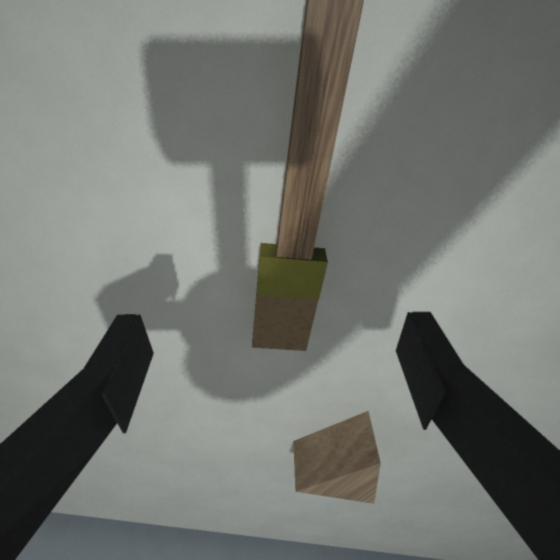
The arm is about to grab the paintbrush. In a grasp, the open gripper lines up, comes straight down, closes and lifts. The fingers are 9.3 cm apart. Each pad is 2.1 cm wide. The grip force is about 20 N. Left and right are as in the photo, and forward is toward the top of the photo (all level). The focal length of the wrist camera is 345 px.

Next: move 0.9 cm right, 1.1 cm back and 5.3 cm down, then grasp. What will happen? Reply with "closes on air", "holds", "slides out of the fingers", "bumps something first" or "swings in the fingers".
closes on air
